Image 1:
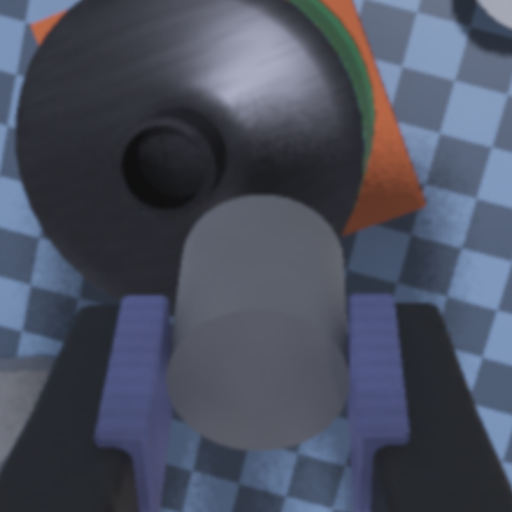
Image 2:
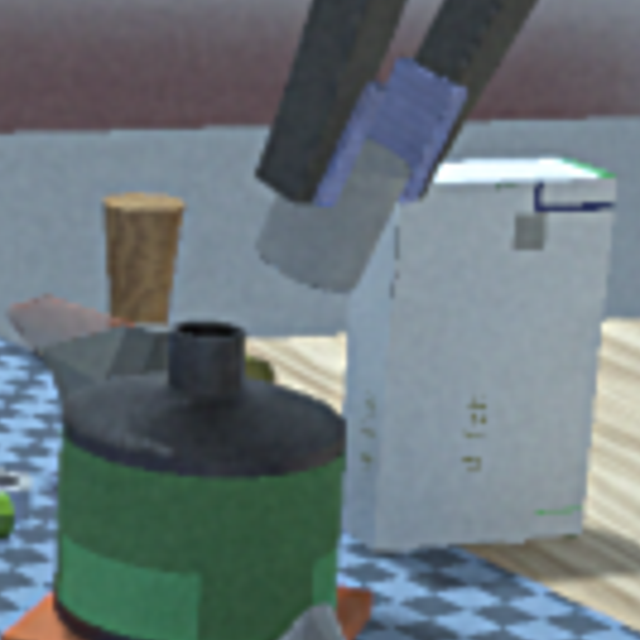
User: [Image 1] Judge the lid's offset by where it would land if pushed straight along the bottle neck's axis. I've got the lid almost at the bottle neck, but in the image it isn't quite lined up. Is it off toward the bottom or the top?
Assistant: bottom
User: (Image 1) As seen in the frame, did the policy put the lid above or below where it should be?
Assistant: Below
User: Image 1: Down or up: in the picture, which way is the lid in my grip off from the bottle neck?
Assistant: down
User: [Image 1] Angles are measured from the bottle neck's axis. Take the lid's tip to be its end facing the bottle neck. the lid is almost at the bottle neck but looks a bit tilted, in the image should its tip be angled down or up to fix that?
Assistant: its tip should be angled down.
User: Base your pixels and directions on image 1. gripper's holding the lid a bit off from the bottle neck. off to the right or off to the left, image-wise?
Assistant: to the right
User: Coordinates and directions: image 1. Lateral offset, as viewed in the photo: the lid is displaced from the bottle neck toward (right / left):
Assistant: Right
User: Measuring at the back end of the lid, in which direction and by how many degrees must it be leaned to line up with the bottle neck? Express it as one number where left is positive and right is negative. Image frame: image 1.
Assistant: +6°
